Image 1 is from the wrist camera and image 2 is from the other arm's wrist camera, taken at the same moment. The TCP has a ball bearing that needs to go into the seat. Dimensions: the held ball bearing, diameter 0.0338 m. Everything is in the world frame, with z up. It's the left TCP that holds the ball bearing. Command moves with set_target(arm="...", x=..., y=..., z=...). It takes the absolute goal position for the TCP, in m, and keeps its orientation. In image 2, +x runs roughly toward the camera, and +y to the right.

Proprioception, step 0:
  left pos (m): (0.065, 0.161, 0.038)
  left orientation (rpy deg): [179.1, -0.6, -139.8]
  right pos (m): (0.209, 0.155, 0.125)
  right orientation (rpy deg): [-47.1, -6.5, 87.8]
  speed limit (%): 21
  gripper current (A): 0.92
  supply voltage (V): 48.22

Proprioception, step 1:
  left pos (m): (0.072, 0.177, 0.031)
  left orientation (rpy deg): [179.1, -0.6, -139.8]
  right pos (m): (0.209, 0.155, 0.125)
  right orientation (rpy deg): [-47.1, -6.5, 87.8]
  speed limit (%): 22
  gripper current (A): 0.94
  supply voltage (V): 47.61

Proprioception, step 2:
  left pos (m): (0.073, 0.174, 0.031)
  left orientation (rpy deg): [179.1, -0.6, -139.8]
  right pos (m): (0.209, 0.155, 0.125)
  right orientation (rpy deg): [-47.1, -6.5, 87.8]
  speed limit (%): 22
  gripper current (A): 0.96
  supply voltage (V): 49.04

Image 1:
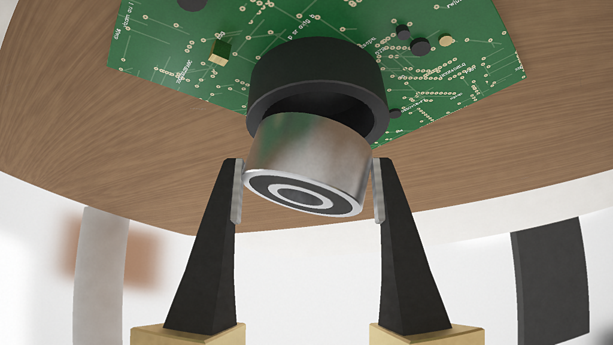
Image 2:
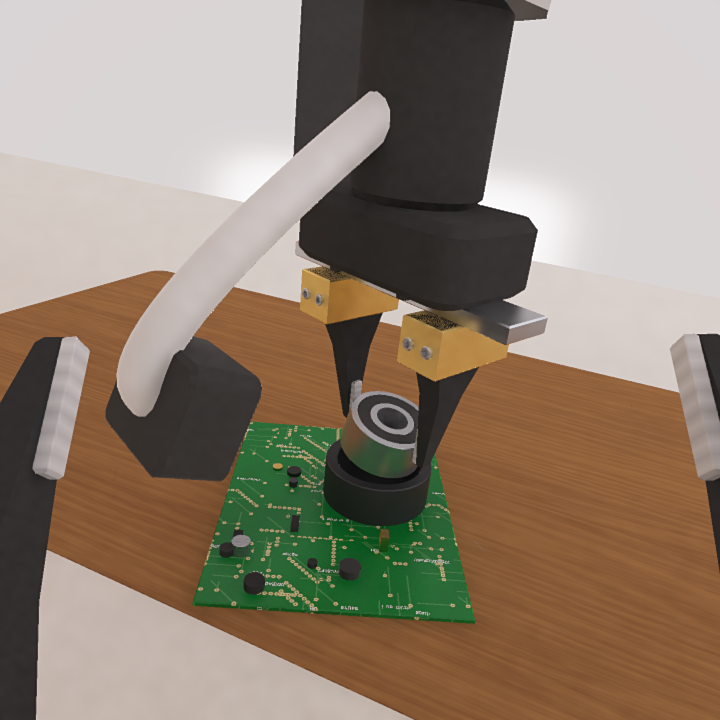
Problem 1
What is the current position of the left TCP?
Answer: (0.073, 0.174, 0.031)

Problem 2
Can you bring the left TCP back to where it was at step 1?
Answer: set_target(arm="left", x=0.072, y=0.177, z=0.031)

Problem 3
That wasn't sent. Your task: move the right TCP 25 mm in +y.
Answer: set_target(arm="right", x=0.209, y=0.180, z=0.125)

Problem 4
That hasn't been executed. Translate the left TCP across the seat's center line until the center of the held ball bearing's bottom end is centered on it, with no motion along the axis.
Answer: set_target(arm="left", x=0.071, y=0.174, z=0.031)
